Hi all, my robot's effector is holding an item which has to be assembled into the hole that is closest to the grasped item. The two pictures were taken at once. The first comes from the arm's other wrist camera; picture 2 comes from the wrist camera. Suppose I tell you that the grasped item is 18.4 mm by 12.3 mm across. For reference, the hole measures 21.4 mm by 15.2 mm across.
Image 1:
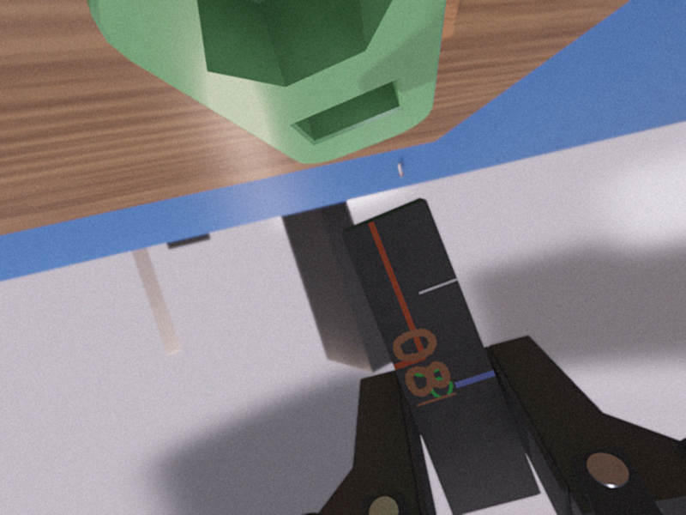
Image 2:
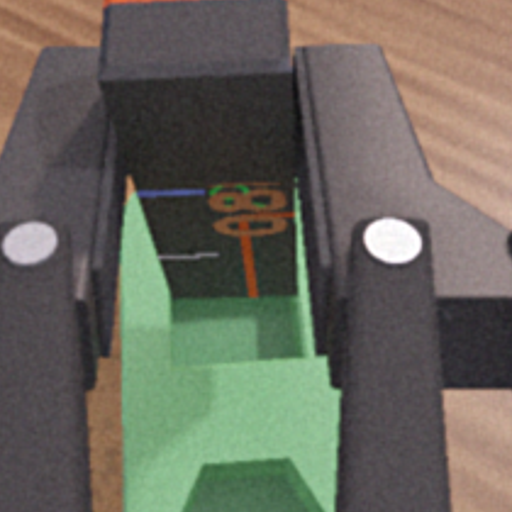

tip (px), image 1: (382, 215)
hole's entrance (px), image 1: (350, 116)
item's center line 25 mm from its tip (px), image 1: (423, 320)
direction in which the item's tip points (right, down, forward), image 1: [-0.37, -0.93, -0.02]
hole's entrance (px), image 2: (233, 313)
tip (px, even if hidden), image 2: (234, 258)
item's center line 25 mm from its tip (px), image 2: (222, 188)
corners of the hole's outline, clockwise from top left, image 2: (167, 272), (292, 263), (303, 356), (171, 366)
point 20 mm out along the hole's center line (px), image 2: (234, 269)
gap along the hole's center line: 2.2 cm
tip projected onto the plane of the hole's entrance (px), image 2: (233, 307)
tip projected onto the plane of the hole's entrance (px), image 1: (351, 118)

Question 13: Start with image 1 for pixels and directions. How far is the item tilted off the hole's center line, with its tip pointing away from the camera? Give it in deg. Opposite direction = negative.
0.6

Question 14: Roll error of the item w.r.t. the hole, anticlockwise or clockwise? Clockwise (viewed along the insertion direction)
clockwise
